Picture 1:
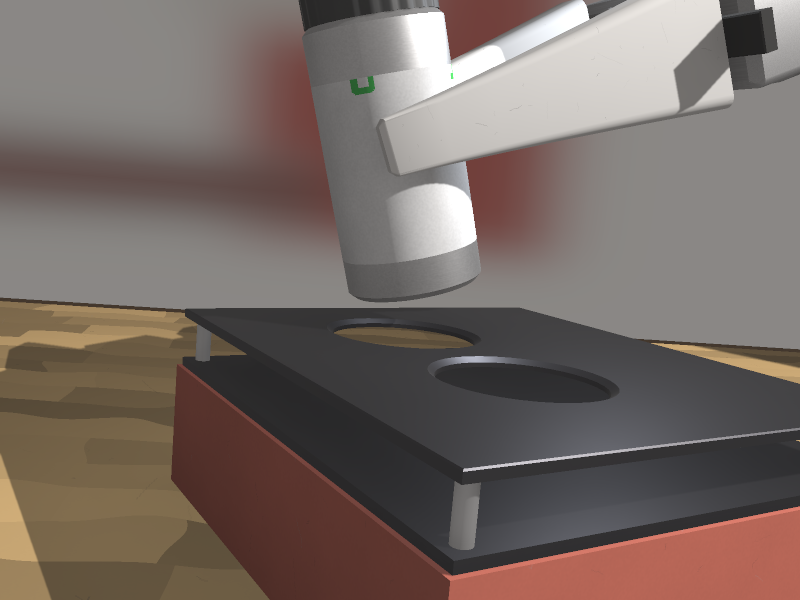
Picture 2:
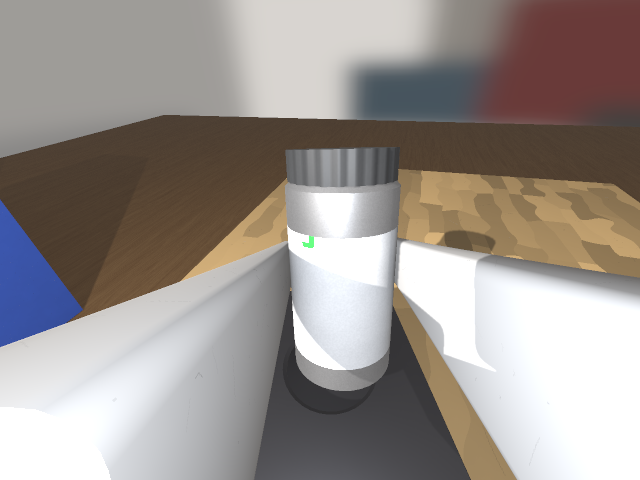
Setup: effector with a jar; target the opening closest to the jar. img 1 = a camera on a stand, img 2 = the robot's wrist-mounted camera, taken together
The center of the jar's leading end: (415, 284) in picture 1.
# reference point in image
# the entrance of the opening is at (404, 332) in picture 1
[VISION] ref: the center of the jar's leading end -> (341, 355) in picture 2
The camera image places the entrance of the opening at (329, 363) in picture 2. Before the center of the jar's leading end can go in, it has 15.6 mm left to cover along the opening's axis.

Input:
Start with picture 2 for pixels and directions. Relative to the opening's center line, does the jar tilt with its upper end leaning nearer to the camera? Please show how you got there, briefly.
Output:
If it were straight, the jar would be seen about 33° from end-on
It's seen about 48° from end-on
Its upper end leans 48 - 33 = 15° further from the camera, so its lower end points nearer to the camera
So: No

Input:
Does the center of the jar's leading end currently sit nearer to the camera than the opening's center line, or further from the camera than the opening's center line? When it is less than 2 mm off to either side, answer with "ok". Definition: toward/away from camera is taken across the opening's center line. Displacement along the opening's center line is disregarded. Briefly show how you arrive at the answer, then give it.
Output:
Picture 2: lower end at (341, 355), opening at (329, 363)
Picture 1: lower end at (415, 284), opening at (404, 332)
Let g be the gap along the axis, d the offset away from picture 2's camera, and s the offset to the right in picture 2
s ≈ 6.3 mm
In picture 2 it looks 3.5 mm out along the axis: 0.53 g + 0.85 d - 0.03 s = 3.5
In picture 1 it looks 16.8 mm out along the axis: 0.98 g - 0.07 d + 0.16 s = 16.8
Solving: g = 15.7 mm, d = -5.5 mm
So: Nearer
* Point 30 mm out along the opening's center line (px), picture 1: (411, 244)
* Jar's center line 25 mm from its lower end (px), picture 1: (403, 214)
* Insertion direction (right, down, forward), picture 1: [-0.09, 0.99, 0.14]
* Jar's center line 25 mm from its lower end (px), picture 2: (341, 313)
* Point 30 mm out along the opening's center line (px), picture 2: (329, 329)
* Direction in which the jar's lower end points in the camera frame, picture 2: [0.02, 0.95, 0.32]
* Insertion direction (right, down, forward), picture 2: [0.03, 0.83, 0.56]
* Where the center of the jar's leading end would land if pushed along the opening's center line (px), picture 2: (341, 372)
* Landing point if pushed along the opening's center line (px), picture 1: (411, 328)

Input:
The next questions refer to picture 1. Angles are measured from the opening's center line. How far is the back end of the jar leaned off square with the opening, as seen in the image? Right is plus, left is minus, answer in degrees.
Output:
-14°
